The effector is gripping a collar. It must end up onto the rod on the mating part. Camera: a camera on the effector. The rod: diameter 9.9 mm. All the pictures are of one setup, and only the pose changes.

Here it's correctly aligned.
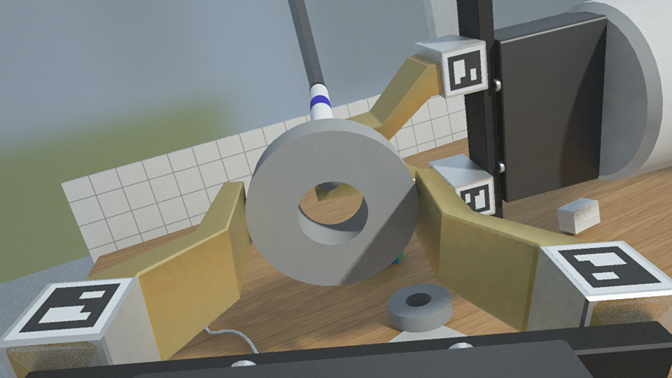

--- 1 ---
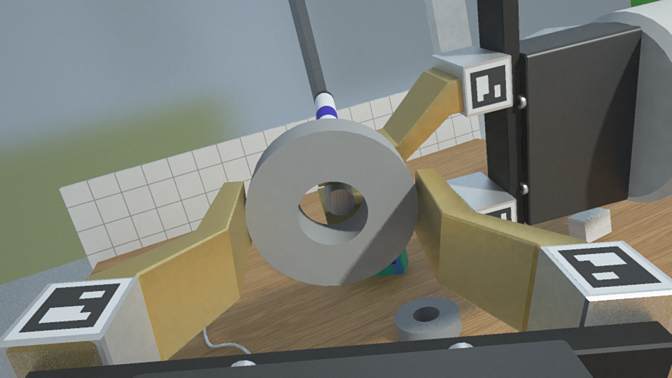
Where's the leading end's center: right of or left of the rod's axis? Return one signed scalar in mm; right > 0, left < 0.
-2.8

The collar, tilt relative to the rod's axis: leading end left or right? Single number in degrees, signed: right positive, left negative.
0

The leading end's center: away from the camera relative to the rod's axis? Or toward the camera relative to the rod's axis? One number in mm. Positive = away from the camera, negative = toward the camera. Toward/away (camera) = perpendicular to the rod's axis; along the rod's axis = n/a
-3.3

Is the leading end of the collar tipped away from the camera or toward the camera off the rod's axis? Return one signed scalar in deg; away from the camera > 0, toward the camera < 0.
0
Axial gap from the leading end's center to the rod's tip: 0.4 mm

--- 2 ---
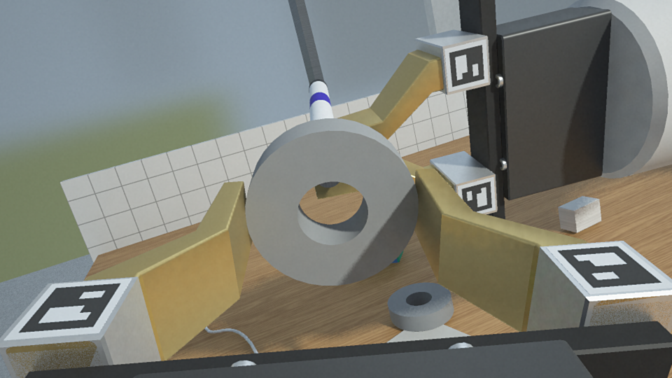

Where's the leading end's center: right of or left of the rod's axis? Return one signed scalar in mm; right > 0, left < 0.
0.0

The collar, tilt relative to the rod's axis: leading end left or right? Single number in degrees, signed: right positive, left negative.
0

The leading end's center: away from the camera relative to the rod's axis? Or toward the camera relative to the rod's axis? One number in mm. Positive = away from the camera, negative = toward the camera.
1.8

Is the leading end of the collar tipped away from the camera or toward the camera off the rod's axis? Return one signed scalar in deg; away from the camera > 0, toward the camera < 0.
0
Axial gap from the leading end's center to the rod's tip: 13.6 mm

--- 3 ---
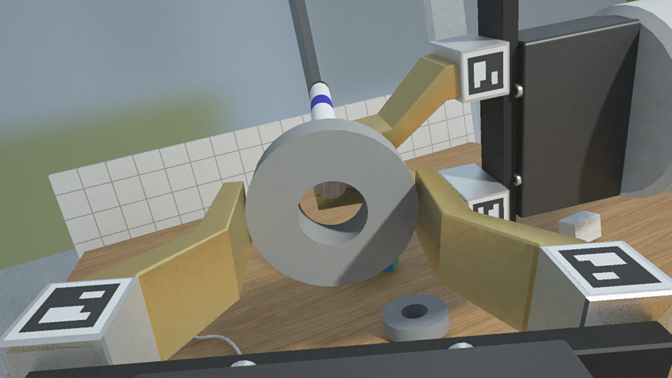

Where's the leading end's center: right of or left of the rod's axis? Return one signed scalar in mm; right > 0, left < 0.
-0.6

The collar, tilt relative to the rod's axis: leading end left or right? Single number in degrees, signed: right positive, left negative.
1

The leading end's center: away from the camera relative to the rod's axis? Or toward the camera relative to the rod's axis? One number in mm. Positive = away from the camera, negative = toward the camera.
3.5

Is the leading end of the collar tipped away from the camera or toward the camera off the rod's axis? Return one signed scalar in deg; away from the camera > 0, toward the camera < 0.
1
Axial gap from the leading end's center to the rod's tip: 0.7 mm

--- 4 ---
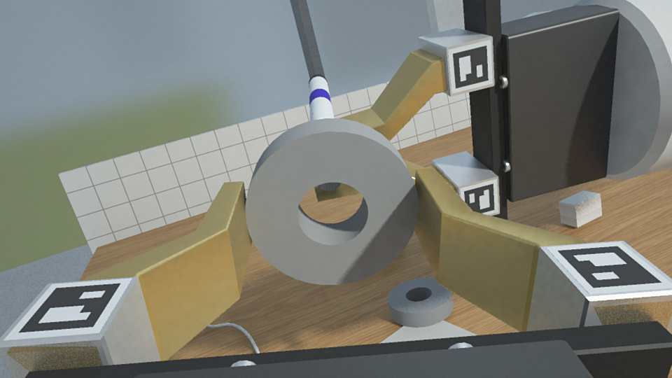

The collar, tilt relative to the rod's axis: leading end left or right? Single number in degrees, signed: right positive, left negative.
0

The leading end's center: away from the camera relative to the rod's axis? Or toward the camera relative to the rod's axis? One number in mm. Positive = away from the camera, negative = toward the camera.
1.4

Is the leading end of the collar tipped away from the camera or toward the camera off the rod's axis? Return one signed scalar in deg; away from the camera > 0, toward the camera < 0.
0
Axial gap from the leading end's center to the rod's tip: 10.6 mm
